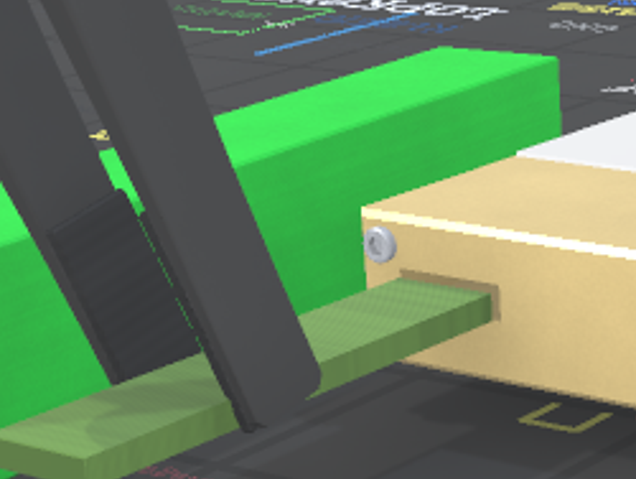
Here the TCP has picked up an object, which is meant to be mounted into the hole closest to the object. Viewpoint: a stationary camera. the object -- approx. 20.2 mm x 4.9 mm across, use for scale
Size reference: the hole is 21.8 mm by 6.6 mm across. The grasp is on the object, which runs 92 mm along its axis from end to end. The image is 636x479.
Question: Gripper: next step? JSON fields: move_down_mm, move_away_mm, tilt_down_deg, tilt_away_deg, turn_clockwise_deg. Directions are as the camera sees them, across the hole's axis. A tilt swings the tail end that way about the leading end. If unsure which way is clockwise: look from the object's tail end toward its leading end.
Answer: {"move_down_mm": -0.4, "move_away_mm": -0.3, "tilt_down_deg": 0, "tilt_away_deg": 0, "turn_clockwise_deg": 0}
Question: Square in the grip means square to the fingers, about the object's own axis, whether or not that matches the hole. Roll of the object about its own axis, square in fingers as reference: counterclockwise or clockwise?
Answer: clockwise
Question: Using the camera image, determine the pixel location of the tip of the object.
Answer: [446, 298]
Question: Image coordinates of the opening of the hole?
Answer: [449, 294]
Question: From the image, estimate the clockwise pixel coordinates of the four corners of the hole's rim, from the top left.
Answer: [399, 268], [499, 285], [501, 322], [402, 304]
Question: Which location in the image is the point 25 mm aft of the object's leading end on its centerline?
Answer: [349, 337]
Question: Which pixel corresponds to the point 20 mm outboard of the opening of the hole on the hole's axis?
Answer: [373, 325]
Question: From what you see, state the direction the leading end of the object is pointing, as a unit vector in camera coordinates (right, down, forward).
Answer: [0.55, -0.29, 0.78]
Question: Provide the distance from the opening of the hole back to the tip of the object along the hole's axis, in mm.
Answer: 0.9
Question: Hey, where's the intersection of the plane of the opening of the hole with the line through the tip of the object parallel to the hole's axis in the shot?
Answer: [449, 297]
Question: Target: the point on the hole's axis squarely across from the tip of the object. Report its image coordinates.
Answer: [446, 296]
